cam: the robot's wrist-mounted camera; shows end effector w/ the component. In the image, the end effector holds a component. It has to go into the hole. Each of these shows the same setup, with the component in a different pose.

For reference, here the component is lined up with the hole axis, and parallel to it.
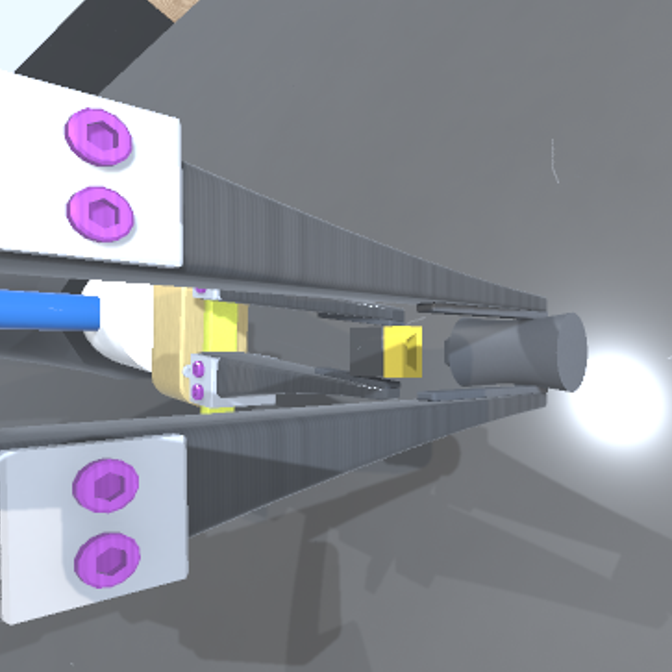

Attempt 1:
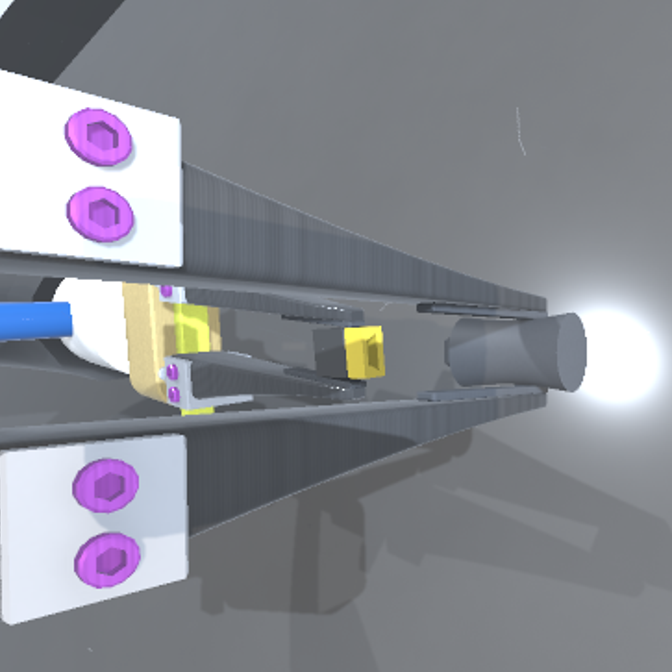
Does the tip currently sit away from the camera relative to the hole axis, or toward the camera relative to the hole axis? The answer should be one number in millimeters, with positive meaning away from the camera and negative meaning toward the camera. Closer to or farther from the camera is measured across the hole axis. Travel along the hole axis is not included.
+4.9
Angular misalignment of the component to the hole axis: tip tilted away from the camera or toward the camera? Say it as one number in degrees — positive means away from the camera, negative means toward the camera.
0
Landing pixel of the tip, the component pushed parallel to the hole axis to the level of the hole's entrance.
(388, 351)

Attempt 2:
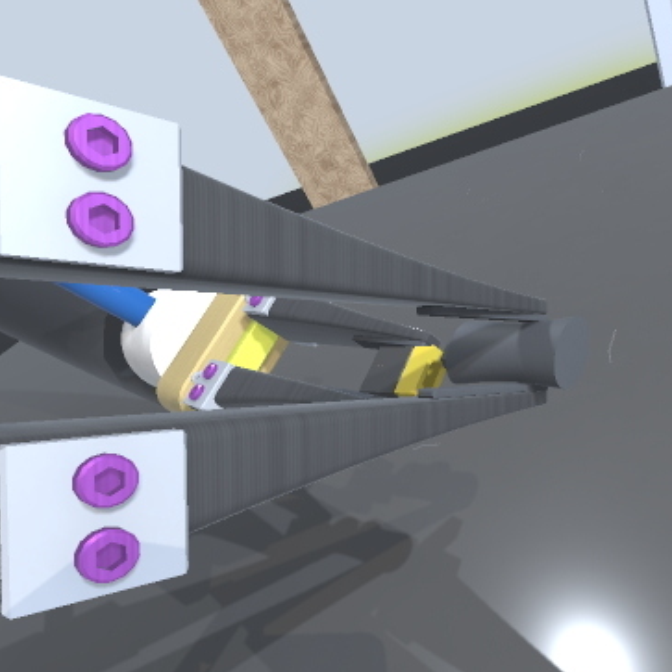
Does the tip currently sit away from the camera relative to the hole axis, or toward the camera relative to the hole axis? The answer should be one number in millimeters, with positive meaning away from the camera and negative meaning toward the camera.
+3.1
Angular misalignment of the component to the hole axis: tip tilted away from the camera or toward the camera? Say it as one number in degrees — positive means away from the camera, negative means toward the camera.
-2
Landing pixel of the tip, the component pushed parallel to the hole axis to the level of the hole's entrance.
(441, 352)

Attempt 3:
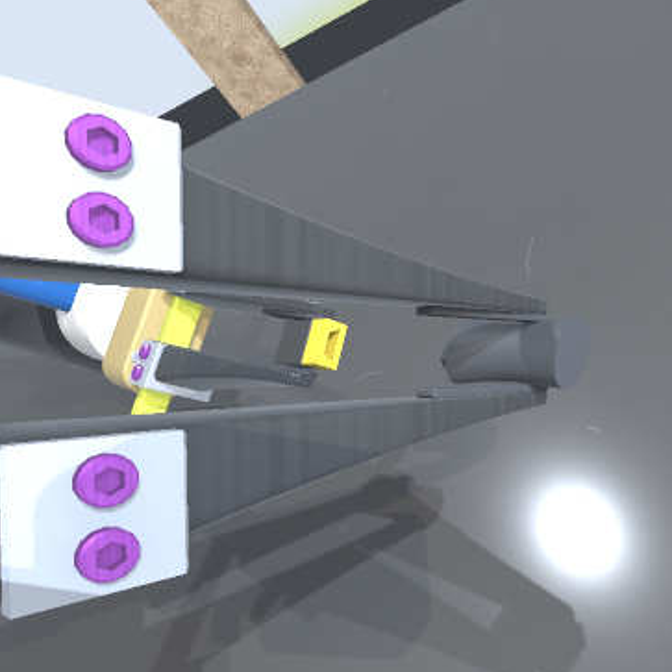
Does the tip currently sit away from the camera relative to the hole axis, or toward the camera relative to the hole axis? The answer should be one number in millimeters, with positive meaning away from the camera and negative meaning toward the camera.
+4.4
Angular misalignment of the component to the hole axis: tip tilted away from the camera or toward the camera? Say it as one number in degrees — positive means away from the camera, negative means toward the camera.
0
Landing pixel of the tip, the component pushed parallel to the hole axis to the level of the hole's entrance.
(345, 351)

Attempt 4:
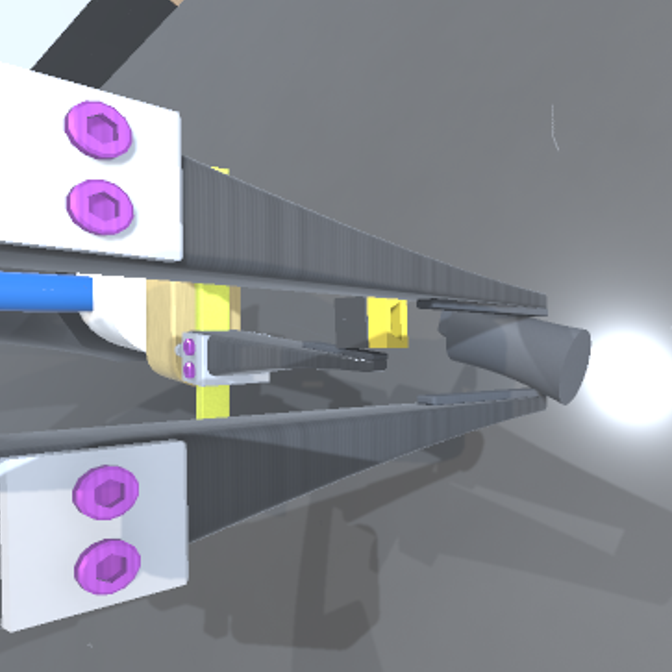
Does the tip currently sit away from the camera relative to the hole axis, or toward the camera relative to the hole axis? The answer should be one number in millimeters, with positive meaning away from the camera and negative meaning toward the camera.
+3.9
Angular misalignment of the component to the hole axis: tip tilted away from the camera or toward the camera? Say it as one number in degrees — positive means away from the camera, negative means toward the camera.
-7
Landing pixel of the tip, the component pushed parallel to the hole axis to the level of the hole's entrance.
(409, 321)

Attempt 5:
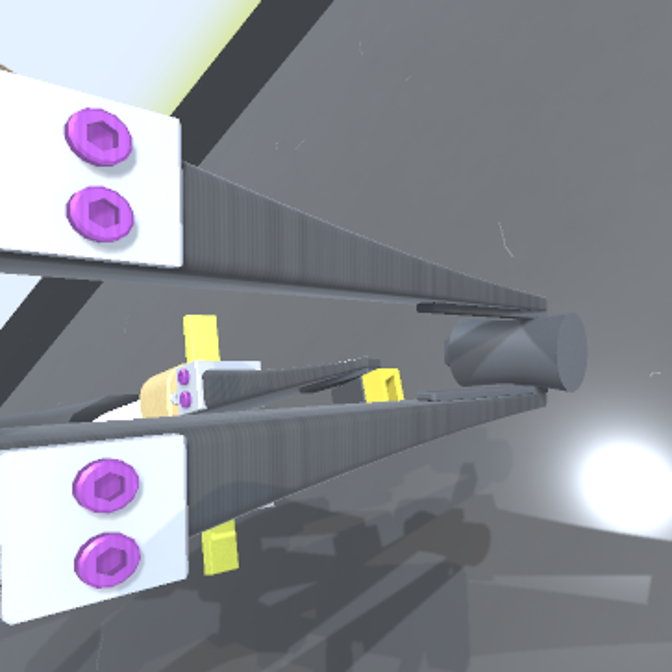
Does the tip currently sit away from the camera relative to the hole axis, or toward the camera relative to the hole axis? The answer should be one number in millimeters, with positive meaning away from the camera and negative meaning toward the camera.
+2.4
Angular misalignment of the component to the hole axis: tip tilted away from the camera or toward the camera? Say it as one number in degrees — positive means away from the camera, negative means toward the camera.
+5
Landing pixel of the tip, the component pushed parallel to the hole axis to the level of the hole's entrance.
(393, 375)

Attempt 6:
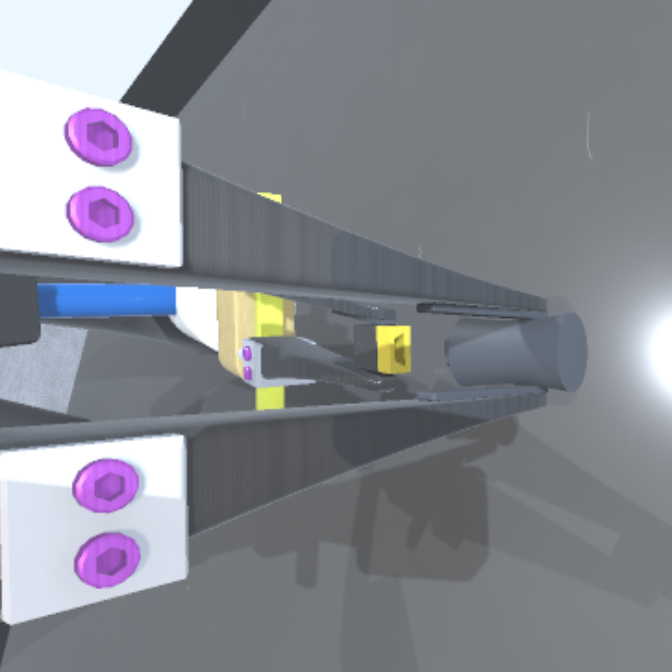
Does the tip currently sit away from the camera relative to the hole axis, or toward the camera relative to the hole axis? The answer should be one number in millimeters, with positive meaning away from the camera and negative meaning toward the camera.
-3.3
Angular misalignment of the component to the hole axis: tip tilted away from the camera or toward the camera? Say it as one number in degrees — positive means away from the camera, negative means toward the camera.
-9
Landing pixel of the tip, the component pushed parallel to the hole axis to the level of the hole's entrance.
(390, 346)

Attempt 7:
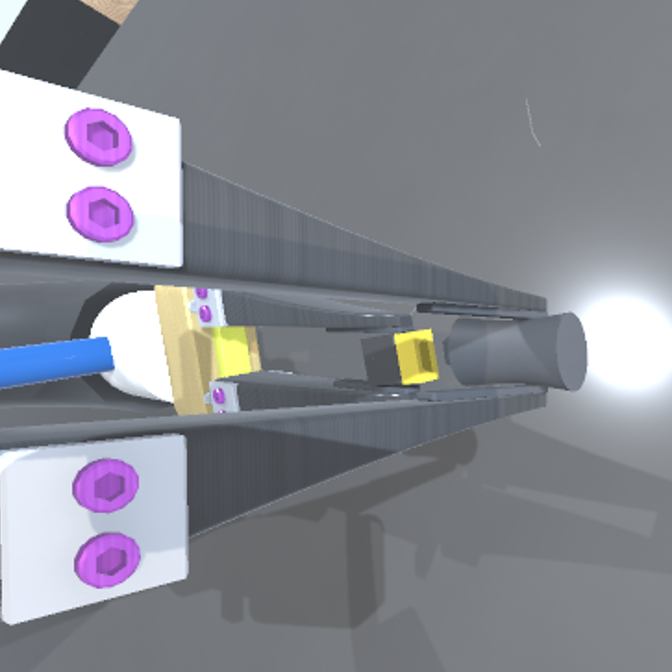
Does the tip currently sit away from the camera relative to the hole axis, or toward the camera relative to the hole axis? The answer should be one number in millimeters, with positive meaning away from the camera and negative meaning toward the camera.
-2.7
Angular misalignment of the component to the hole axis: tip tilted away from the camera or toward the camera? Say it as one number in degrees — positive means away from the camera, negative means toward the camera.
-1
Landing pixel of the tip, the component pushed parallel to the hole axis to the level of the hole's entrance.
(418, 354)
